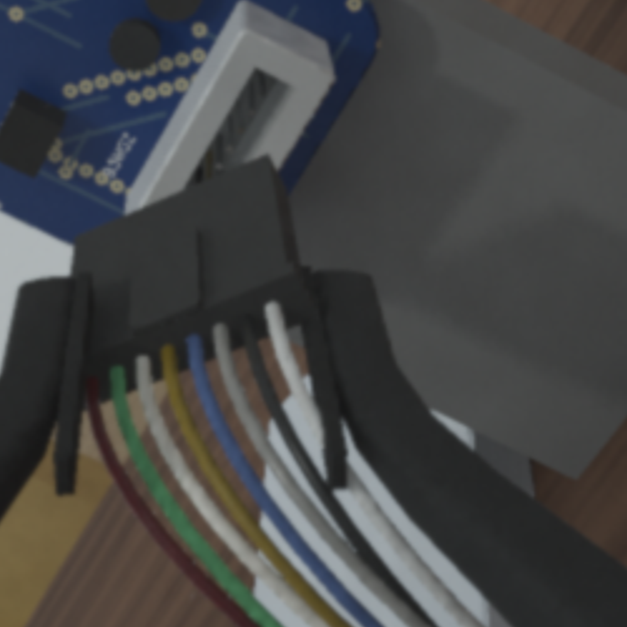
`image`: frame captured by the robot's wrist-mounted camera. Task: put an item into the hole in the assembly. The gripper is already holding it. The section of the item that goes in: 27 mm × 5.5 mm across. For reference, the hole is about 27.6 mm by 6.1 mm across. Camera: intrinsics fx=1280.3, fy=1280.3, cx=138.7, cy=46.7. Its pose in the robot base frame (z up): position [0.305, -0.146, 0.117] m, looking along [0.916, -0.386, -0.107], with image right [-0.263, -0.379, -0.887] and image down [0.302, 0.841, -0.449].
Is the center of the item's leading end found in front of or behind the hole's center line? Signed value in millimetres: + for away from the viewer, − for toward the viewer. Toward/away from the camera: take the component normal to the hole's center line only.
+2.1

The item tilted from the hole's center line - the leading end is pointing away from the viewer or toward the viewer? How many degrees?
Toward, 1°

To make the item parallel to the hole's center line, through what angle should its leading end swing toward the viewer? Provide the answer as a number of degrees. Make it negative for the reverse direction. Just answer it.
-1

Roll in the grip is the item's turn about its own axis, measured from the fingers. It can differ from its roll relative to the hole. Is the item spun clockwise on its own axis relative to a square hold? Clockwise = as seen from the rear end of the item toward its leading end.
No

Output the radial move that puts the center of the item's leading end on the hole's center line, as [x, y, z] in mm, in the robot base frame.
[-3.0, -3.3, -4.1]

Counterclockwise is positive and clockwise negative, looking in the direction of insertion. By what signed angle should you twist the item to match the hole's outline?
+36°

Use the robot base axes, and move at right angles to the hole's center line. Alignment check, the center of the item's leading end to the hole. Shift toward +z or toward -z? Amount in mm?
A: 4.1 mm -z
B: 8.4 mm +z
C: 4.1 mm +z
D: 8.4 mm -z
A

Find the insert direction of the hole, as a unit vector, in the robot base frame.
[0.74, -0.67, 0.00]
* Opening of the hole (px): (224, 162)
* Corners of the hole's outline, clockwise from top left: (255, 66), (296, 87), (196, 252), (156, 232)
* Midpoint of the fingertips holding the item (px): (194, 285)
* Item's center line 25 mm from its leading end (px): (181, 321)
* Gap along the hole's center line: 10.7 mm
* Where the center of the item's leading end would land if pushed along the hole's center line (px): (181, 175)
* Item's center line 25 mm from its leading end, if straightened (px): (173, 317)
